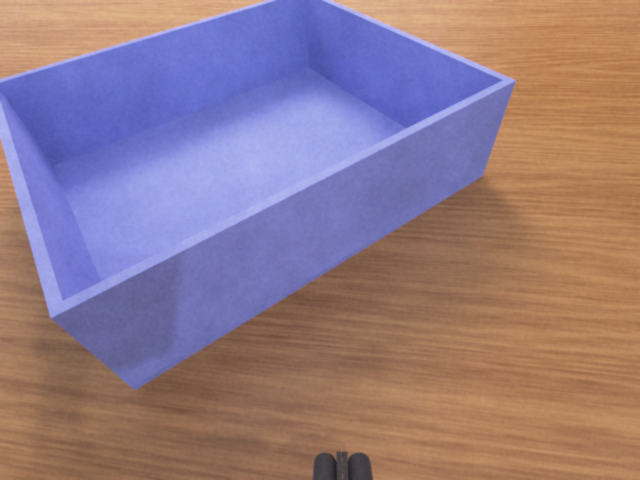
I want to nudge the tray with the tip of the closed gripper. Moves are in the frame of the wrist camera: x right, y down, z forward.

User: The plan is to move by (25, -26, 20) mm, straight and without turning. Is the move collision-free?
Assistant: Yes
